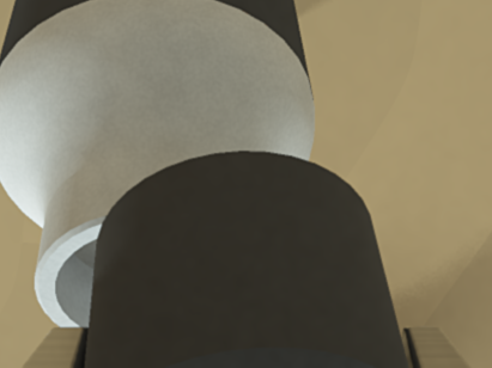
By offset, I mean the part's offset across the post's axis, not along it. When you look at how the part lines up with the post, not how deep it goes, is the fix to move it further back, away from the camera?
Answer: Yes
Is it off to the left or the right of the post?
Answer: right
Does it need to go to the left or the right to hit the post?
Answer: left
